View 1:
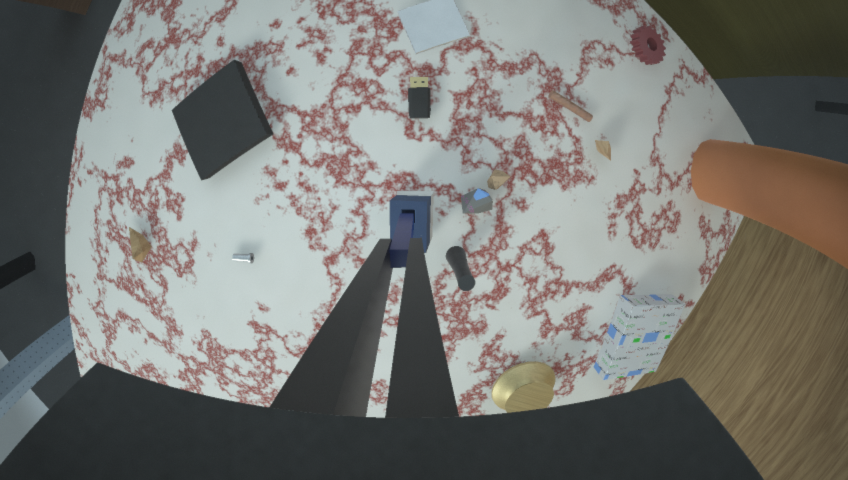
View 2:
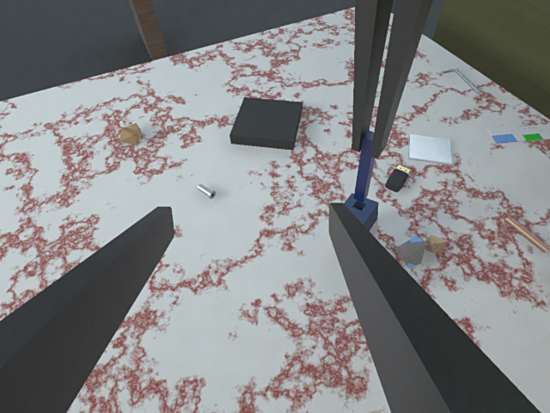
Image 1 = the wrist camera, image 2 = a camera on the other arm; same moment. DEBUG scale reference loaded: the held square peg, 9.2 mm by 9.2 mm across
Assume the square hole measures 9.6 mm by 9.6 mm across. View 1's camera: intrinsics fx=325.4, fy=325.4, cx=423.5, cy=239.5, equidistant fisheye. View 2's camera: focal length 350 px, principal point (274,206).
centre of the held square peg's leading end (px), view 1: (407,220)
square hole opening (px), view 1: (408,216)
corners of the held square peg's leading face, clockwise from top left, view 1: (399,213), (413,213), (414,226), (400,226)
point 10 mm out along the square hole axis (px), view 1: (405,219)
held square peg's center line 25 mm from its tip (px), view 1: (405,230)
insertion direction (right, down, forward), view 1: [0.13, -0.30, 0.95]
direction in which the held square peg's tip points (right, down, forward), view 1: [0.00, -0.31, 0.95]
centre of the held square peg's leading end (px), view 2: (360,197)
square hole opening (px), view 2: (359,205)
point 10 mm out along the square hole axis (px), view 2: (359,197)
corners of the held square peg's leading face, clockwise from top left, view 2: (358,191), (367,195), (363,202), (353,198)
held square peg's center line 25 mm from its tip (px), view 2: (363,178)
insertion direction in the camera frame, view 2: [0.18, 0.67, 0.72]
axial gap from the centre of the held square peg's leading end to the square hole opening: 11.4 mm
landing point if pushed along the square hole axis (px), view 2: (360,205)
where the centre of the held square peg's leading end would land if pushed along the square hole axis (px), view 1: (409,216)

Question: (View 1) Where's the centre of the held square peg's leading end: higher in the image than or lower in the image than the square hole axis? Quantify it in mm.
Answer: 0.0 mm

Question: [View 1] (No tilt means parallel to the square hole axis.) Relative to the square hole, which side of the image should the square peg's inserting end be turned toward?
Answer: Right

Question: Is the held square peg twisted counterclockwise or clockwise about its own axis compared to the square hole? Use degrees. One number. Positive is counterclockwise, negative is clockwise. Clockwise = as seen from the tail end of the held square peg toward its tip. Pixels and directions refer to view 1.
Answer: 2

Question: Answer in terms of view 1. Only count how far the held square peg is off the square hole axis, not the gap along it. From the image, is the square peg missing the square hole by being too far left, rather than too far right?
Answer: No
